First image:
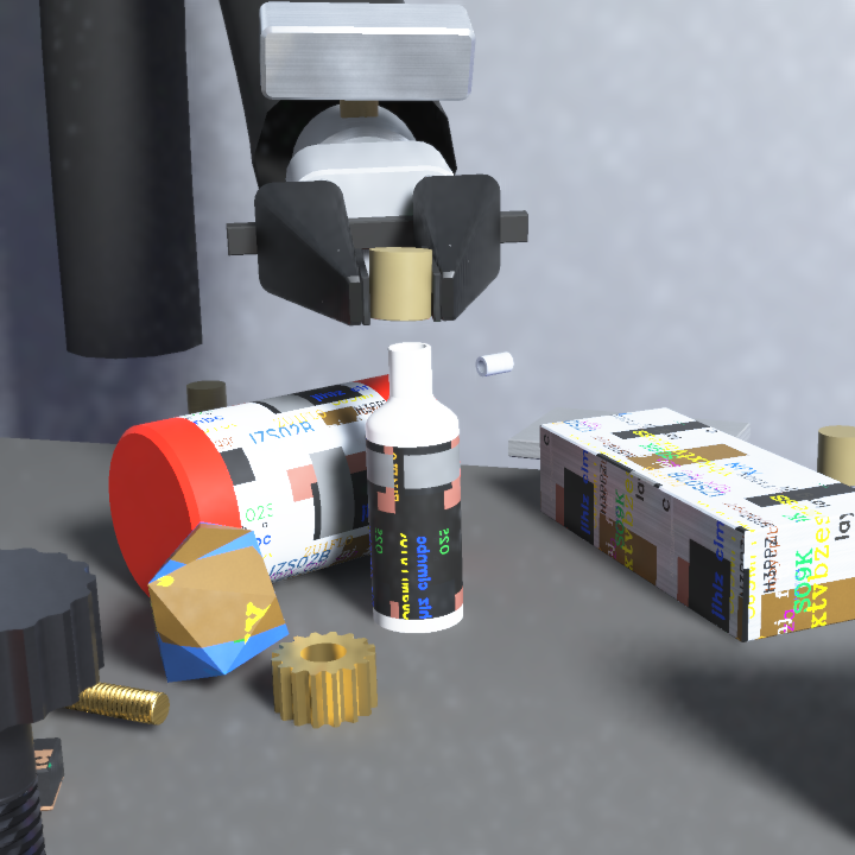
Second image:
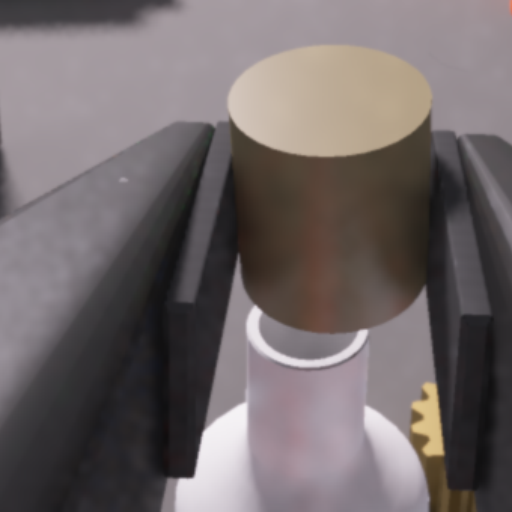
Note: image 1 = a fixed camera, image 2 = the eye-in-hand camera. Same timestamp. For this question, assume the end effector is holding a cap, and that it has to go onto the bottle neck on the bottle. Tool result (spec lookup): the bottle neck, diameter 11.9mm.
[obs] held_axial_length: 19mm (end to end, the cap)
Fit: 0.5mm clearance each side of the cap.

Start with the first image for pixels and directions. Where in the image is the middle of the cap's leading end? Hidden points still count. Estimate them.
(399,317)
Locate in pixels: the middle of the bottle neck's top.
(409,346)
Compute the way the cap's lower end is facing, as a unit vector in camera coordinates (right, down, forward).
[-0.02, 0.98, 0.20]
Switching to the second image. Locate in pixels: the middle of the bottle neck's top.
(308,324)
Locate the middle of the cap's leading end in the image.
(334,267)
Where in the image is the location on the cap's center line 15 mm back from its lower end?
(330,131)
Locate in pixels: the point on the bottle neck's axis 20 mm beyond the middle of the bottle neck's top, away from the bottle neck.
(314,145)
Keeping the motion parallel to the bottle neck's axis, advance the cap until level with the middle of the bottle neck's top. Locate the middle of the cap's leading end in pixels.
(331,336)
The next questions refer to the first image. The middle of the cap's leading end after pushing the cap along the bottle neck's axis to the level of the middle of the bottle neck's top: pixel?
(400,345)
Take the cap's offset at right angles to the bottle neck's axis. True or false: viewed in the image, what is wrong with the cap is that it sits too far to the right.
False
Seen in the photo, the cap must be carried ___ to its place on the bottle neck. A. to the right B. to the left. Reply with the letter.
A
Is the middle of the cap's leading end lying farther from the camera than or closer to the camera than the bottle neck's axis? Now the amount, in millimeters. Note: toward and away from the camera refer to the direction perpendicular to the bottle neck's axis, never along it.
Farther, 1.4 mm
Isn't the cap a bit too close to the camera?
No
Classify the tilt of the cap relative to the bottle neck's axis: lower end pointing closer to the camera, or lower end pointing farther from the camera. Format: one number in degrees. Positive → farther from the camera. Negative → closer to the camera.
-3
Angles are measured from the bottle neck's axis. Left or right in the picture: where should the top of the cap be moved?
Left
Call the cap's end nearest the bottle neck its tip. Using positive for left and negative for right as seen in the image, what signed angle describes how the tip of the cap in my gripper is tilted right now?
3°
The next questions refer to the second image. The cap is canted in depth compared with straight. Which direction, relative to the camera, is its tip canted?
Away from the camera
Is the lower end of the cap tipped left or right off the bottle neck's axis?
Right
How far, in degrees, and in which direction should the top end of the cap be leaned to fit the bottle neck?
3° to the right
